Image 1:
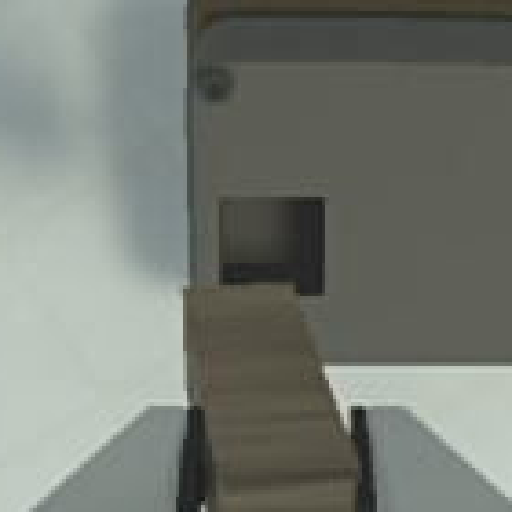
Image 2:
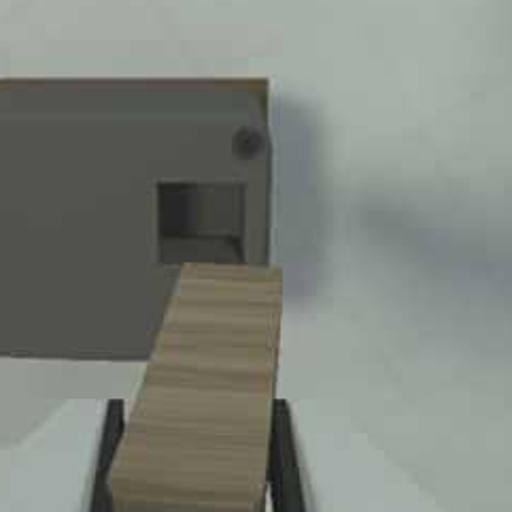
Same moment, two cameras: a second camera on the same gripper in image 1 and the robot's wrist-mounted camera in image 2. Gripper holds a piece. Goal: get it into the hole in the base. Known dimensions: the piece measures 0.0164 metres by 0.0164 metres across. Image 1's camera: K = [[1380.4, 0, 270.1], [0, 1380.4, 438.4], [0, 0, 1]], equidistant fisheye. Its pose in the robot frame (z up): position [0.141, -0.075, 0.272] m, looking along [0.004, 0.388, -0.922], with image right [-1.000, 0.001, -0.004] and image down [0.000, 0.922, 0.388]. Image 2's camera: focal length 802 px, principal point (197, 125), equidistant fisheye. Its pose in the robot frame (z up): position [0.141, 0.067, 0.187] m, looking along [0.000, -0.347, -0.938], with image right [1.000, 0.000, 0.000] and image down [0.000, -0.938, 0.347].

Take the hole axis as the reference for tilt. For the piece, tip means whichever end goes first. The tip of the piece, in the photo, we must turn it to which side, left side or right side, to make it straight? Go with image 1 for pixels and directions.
right
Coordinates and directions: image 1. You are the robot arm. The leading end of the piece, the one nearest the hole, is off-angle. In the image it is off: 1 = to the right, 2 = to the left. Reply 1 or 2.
2
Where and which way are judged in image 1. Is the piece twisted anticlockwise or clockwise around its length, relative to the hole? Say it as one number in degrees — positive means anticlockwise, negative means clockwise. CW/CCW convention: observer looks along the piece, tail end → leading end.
0
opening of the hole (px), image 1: (272, 247)
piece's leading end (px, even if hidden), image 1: (236, 332)
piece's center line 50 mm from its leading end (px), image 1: (280, 499)
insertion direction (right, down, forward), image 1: [0.00, -0.48, 0.88]
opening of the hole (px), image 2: (201, 224)
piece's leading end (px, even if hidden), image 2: (233, 306)
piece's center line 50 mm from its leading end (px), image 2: (193, 500)
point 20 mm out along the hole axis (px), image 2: (201, 262)
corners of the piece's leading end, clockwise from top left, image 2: (190, 265), (277, 269), (274, 345), (191, 340)
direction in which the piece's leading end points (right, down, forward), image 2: [0.13, -0.25, 0.96]
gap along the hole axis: 37.5 mm
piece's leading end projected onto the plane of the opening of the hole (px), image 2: (226, 225)
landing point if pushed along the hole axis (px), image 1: (242, 246)
